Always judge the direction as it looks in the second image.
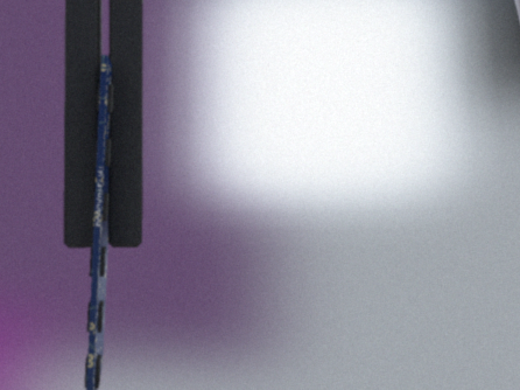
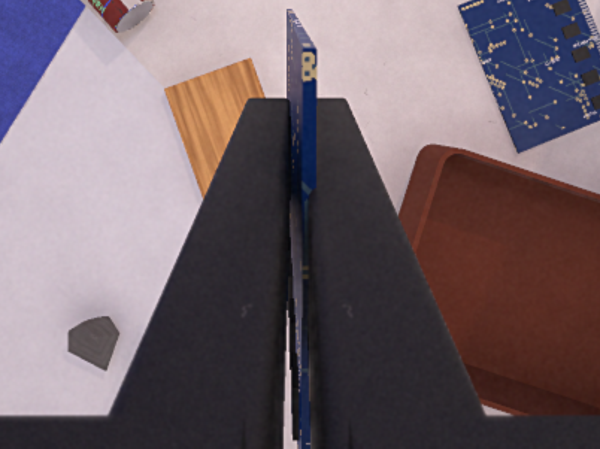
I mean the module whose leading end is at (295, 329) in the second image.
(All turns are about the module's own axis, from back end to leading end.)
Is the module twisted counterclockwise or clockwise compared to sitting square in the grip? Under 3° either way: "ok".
ok
